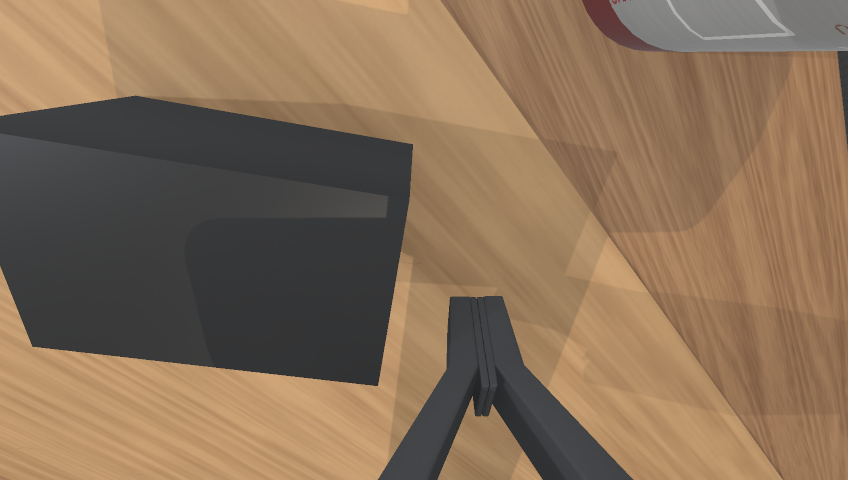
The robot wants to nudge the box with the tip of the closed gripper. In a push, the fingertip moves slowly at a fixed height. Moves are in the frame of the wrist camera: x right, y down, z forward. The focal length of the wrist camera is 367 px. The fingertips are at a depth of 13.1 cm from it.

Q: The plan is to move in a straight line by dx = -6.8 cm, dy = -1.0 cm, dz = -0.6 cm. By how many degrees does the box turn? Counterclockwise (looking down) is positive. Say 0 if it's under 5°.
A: -36

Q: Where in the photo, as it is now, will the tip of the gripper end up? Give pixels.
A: (276, 288)

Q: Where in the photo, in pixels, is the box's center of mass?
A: (248, 231)

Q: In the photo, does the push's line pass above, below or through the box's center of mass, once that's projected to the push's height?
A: Below it

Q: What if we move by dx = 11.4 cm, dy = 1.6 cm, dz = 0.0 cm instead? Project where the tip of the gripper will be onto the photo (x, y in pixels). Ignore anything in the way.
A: (793, 359)
